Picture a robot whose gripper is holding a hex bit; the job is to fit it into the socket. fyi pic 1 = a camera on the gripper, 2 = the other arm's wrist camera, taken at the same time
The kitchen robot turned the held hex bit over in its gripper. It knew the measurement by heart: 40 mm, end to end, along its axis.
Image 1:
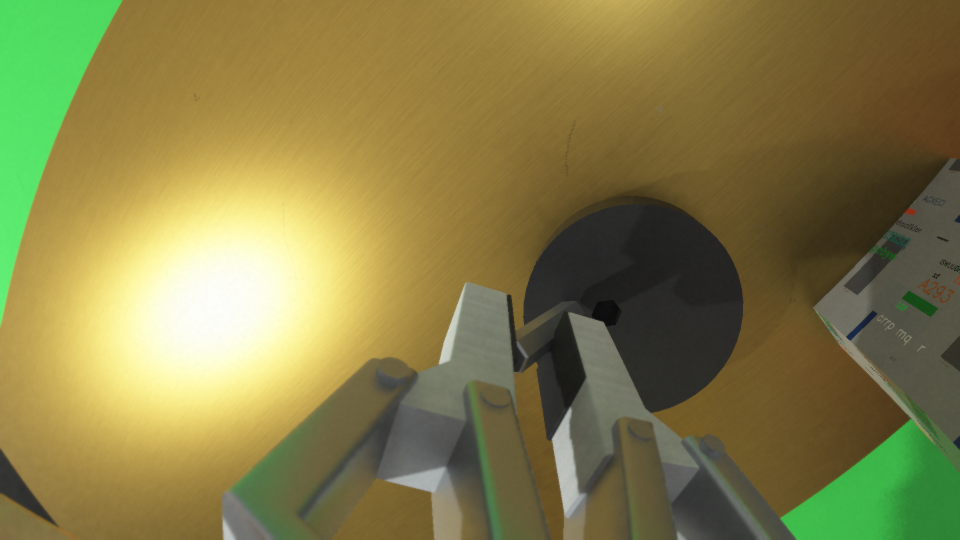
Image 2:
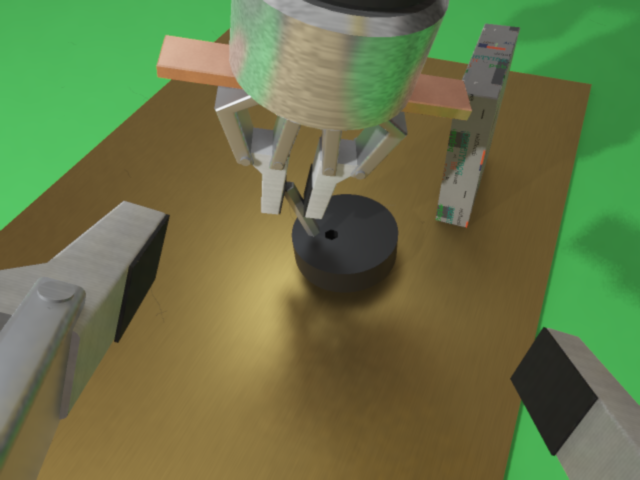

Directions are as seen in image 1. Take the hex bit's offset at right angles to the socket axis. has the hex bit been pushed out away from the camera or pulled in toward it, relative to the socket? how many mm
pulled in toward the camera, 2 mm
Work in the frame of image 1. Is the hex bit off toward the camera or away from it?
toward
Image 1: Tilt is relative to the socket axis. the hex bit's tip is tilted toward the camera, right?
no
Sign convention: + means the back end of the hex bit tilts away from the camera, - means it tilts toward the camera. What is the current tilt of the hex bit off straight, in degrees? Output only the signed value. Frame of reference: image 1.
-6.0
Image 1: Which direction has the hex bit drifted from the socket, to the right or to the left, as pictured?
It has drifted to the left.
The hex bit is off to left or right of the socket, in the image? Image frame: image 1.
Left
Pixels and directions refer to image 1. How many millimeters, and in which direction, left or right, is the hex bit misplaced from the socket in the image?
10 mm, left
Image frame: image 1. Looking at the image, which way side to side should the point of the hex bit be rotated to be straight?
Left
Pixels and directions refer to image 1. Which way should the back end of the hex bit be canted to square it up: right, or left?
It should be canted right.
